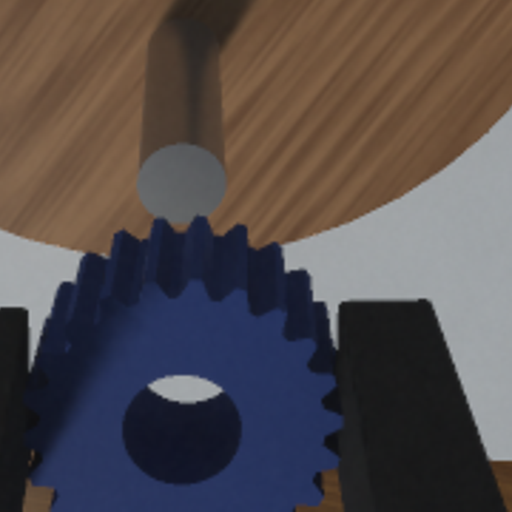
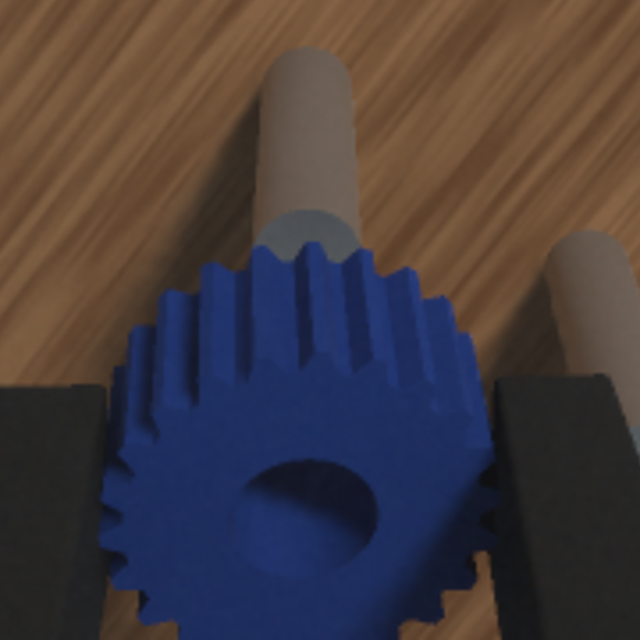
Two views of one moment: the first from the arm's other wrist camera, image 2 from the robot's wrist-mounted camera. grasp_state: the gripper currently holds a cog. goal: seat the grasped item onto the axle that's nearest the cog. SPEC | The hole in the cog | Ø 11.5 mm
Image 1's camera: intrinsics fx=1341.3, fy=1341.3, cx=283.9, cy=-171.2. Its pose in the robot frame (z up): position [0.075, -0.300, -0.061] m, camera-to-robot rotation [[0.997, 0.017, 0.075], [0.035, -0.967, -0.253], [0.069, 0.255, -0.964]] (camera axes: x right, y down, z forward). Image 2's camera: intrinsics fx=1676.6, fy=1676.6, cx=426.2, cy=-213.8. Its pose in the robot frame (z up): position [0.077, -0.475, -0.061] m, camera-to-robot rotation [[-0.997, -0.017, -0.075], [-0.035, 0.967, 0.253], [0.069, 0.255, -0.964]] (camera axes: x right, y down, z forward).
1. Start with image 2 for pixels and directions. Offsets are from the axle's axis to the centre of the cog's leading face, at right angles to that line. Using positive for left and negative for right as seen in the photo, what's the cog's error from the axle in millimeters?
+0.8 mm
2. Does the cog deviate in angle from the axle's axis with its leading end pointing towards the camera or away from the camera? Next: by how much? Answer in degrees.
5.5° towards
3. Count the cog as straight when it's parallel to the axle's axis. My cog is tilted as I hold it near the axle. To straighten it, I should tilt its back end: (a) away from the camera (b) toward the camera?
b
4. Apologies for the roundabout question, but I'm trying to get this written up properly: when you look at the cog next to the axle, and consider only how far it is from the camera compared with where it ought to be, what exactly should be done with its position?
Move it farther from the camera
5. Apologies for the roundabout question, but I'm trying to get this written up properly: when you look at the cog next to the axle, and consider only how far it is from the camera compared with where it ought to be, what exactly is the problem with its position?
It's too close to the camera
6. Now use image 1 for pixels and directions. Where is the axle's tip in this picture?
(181, 184)
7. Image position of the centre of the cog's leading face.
(188, 352)
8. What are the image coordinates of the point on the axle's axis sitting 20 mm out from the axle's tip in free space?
(180, 276)
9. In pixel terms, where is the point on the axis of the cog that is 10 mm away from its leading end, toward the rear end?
(183, 408)
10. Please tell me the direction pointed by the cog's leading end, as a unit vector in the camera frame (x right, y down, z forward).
[-0.03, -0.16, 0.99]
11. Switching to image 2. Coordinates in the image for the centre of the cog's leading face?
(297, 396)
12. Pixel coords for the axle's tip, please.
(306, 259)
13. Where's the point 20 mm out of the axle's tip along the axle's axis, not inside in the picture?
(306, 377)
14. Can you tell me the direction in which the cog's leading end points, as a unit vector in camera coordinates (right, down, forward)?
[-0.11, -0.35, 0.93]
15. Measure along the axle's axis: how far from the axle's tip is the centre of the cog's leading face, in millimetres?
28.3 mm
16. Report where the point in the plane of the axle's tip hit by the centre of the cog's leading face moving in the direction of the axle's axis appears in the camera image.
(298, 225)
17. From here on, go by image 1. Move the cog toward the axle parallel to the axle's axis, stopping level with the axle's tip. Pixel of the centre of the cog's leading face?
(188, 211)
